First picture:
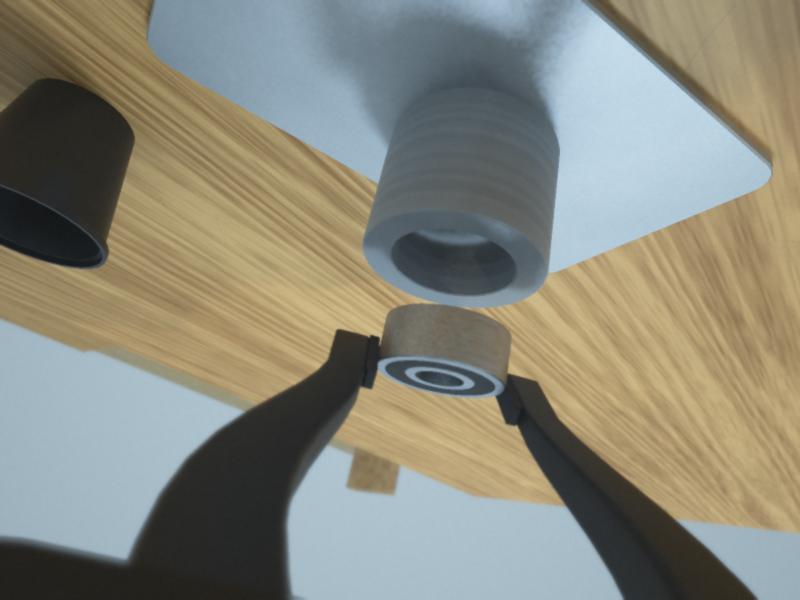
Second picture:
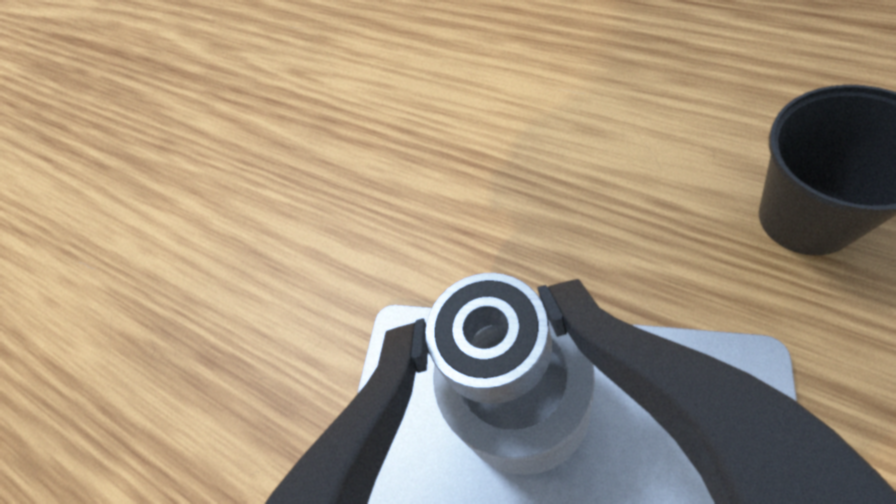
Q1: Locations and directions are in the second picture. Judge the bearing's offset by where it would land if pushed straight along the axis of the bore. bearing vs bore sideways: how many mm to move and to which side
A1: 1.9 mm, right
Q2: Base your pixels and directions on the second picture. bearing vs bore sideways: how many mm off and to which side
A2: 1.9 mm, left
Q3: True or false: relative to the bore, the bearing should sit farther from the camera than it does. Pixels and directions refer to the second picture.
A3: False
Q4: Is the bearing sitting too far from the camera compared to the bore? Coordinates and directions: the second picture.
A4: Yes
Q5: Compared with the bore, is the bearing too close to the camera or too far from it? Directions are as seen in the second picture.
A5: Too far
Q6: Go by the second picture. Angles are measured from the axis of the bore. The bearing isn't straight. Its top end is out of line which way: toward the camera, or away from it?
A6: away
